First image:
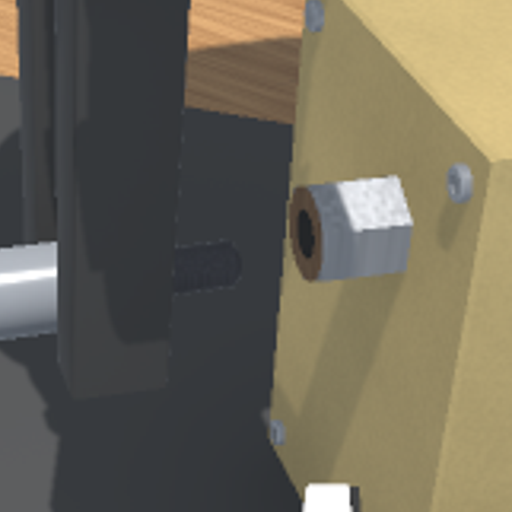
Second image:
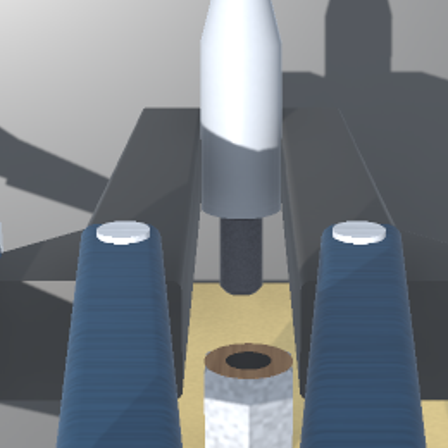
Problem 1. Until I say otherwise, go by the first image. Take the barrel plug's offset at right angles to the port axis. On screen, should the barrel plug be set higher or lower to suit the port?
higher
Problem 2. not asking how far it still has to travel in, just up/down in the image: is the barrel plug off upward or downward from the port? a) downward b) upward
a
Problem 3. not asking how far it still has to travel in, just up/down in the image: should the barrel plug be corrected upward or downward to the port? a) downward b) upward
b
